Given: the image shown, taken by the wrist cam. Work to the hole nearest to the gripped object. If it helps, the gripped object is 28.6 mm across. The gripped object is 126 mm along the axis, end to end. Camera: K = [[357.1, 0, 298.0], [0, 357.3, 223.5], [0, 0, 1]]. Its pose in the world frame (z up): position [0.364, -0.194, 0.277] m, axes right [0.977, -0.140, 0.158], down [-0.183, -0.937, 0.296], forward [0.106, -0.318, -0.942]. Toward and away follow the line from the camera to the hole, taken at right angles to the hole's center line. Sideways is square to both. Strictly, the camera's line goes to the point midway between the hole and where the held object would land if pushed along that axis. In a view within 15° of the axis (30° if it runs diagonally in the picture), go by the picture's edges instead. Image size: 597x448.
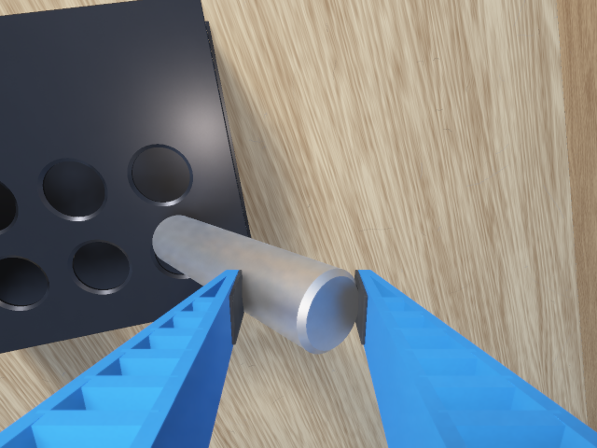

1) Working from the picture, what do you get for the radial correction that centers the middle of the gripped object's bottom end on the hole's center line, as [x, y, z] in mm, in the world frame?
[-1.7, -12.3, 0.0]
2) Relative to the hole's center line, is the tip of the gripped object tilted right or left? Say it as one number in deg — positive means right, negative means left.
-26
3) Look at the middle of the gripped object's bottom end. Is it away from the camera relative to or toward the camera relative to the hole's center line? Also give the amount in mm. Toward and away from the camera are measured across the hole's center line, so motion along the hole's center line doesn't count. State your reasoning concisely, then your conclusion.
Tip at [176, 239], hole at [181, 252]
Gap along the axis ≈ 10.1 mm
Pushed straight in, it lands at [178, 233]
Its miss has a component of 16.9 px toward the camera
Scale that way ≈ 1.54 px/mm
Offset = 16.9 / 1.54 = 11.0 mm
So: toward, 11.0 mm
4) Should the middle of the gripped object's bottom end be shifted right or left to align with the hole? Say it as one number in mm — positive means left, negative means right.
-5.8
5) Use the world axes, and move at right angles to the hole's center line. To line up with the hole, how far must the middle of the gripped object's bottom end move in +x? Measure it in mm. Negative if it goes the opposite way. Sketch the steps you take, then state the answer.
Move right ≈ 5.8 mm, along [0.82, -0.58, 0.00]
Move away from the camera ≈ 11.0 mm, along [-0.58, -0.82, 0.00]
x: 5.8 × 0.82 + 11.0 × -0.58 = -1.6 mm
So: -1.6
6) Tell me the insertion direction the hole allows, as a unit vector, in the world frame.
[0.00, 0.00, -1.00]
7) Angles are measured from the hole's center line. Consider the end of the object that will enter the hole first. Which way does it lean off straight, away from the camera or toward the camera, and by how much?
Away from the camera, 20°
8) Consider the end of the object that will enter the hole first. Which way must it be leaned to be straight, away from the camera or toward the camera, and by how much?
Toward the camera, 20°
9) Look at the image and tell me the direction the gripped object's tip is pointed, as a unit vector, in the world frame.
[-0.53, 0.00, -0.85]
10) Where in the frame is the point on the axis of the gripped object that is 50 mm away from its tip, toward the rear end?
[218, 258]
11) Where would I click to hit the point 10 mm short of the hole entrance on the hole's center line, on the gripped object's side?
[178, 258]
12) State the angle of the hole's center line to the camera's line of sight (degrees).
23°
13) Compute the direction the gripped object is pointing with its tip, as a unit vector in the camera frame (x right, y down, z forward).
[-0.65, -0.16, 0.74]
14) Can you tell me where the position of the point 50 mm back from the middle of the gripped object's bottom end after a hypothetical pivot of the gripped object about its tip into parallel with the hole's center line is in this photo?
[157, 276]
